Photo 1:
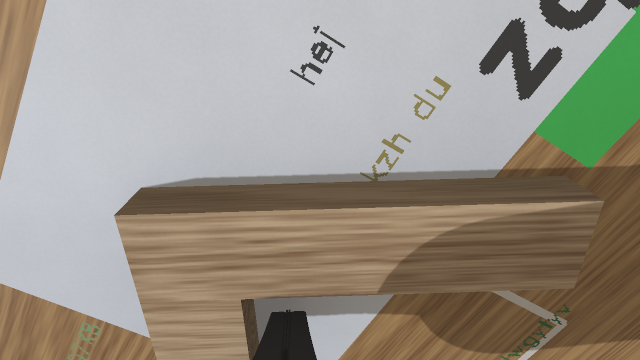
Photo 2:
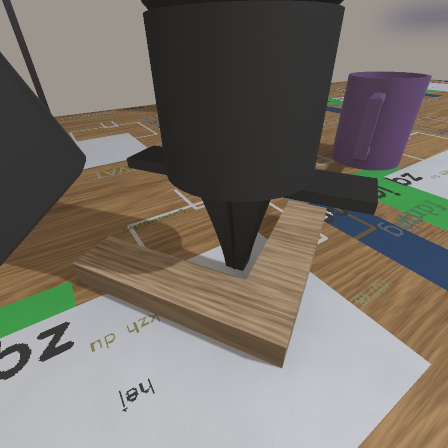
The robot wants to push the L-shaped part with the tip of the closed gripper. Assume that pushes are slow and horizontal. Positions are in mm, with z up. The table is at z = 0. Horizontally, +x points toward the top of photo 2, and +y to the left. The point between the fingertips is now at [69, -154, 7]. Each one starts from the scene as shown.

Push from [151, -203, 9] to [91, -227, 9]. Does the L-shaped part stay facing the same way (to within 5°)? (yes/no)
no

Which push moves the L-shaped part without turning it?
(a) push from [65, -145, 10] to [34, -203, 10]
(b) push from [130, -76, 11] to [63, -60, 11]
(a)

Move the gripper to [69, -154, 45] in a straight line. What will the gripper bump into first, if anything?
Nothing

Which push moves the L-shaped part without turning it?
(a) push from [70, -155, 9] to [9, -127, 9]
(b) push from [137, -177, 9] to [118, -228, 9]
(a)

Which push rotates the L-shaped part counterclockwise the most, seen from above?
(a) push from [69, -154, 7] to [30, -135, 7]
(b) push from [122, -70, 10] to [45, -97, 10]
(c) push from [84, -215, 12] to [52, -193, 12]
(b)

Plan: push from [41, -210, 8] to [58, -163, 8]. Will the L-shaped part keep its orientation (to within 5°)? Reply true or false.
true

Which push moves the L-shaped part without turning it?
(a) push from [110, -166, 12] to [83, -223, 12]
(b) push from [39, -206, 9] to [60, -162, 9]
(b)

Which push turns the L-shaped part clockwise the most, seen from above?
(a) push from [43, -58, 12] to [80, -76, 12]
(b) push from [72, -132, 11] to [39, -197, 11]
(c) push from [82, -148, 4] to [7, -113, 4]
(a)
